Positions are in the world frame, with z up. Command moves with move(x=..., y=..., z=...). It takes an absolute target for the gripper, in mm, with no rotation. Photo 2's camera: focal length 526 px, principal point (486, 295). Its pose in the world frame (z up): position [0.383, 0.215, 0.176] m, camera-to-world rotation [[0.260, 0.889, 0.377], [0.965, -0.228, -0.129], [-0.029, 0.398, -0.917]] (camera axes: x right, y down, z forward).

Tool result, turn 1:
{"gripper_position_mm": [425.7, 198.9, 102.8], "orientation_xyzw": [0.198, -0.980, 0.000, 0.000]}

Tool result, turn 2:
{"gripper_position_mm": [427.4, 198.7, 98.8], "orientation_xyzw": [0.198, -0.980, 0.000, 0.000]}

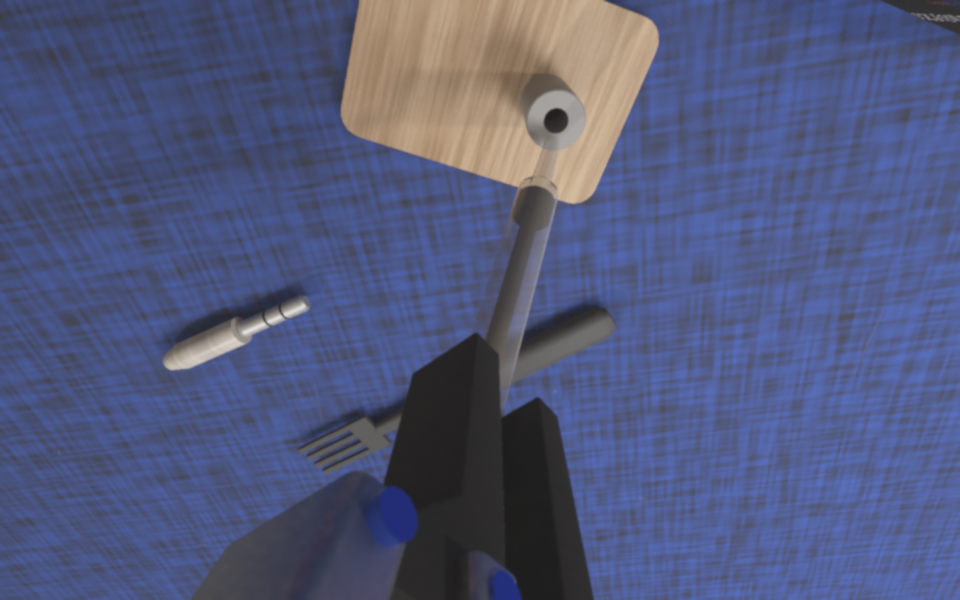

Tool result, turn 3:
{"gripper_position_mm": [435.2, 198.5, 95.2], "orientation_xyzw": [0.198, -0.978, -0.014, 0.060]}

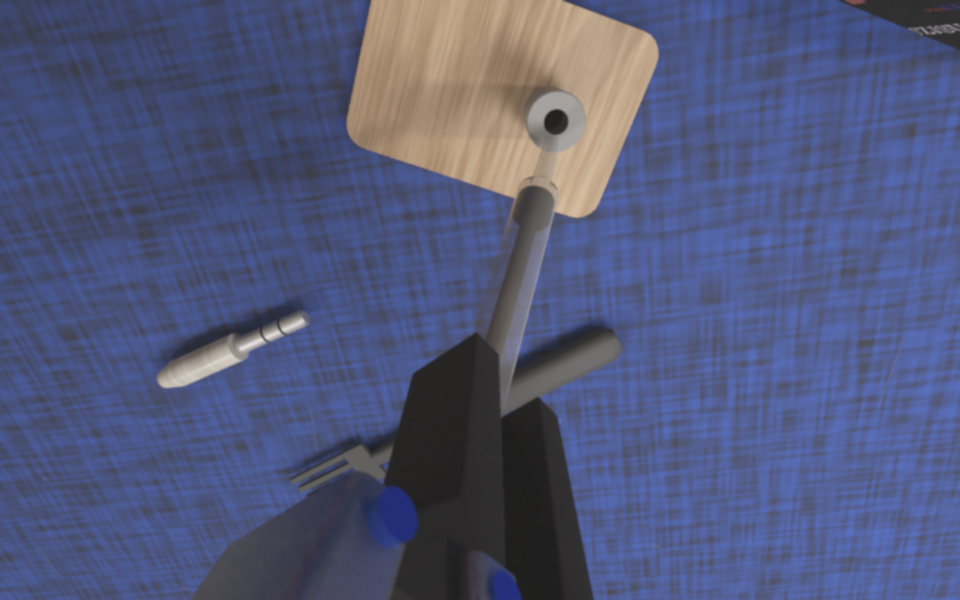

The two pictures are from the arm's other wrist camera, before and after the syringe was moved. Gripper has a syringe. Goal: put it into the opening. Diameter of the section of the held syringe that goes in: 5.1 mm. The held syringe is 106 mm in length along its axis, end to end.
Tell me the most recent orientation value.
[0.198, -0.978, -0.014, 0.060]

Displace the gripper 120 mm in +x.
move(x=555.2, y=198.5, z=95.2)
